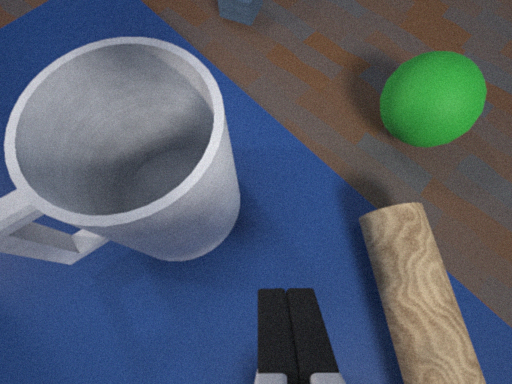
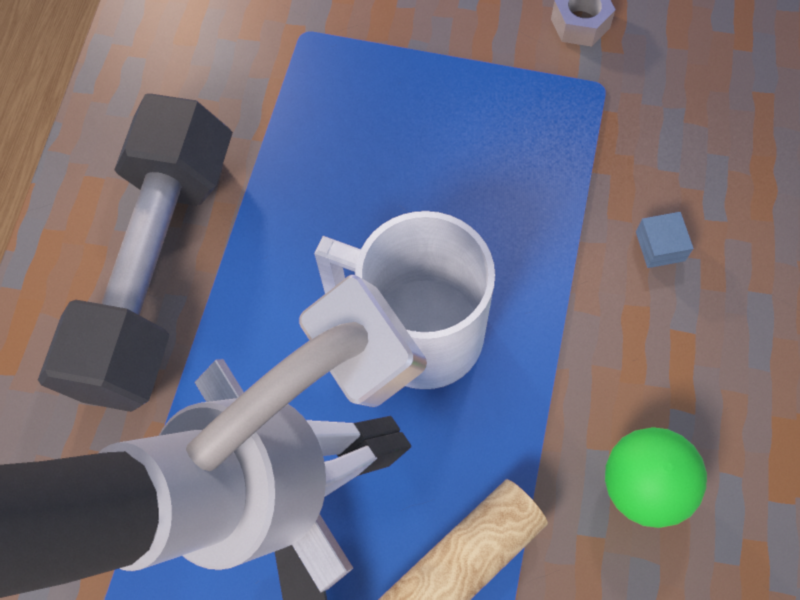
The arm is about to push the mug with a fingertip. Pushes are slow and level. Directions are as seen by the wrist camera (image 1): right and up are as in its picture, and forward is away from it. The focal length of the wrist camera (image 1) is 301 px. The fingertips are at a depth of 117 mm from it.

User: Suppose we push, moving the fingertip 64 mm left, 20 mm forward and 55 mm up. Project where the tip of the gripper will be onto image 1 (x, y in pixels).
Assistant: (139, 171)

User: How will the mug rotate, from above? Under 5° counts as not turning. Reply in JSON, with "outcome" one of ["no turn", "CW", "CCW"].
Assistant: {"outcome": "no turn"}
